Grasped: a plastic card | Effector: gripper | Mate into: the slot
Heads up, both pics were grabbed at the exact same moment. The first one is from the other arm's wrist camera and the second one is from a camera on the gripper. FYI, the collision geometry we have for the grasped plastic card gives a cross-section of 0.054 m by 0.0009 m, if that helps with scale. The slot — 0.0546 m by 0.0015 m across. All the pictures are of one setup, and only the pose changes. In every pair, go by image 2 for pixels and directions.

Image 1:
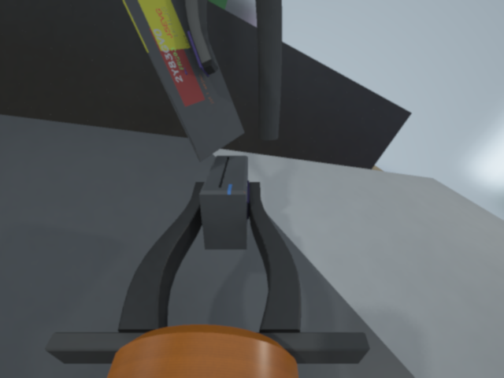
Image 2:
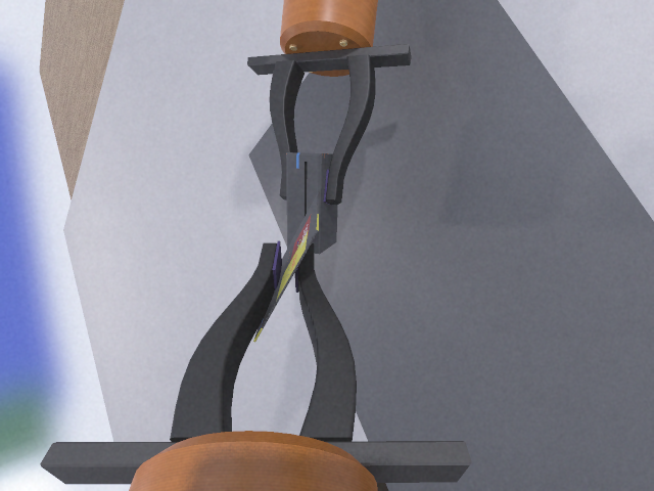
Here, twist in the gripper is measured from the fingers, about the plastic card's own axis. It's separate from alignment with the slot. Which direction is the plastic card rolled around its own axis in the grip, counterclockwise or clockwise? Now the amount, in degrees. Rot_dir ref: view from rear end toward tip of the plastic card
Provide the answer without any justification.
28° clockwise

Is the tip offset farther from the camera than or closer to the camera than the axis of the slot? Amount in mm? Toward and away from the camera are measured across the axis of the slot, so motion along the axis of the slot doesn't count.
5 mm farther

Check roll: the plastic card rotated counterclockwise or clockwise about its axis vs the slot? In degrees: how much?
28° clockwise

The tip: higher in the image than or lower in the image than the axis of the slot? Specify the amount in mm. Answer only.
13 mm lower

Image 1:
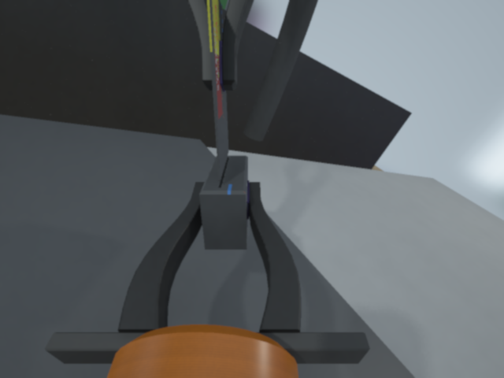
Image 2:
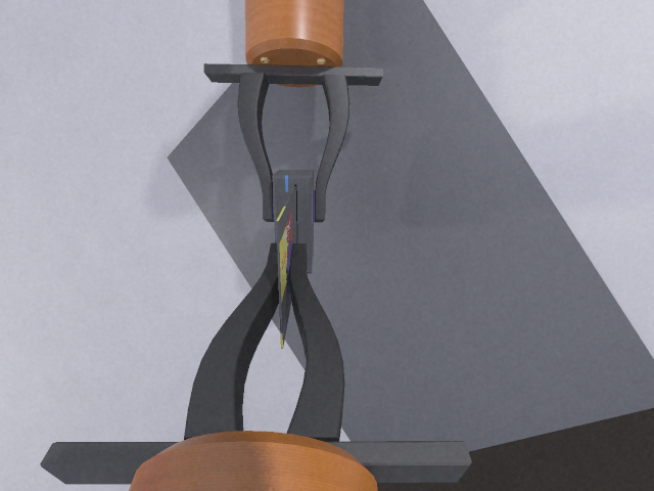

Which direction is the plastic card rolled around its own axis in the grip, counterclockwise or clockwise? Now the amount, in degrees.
0°

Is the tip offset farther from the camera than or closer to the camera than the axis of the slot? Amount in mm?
0 mm

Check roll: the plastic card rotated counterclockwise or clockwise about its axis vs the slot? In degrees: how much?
0°

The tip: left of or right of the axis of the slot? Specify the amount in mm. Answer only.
0 mm
